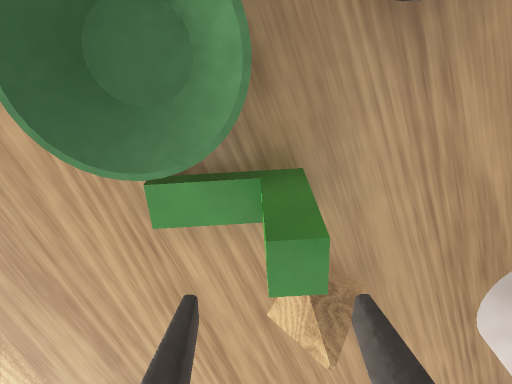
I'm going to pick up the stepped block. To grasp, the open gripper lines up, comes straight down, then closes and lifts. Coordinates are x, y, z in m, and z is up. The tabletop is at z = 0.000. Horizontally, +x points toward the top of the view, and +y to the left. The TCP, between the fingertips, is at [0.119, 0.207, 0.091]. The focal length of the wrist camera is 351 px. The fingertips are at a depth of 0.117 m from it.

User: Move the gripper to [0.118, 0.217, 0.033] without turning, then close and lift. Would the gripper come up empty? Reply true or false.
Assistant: true

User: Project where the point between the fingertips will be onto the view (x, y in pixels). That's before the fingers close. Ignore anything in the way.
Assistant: [246, 223]
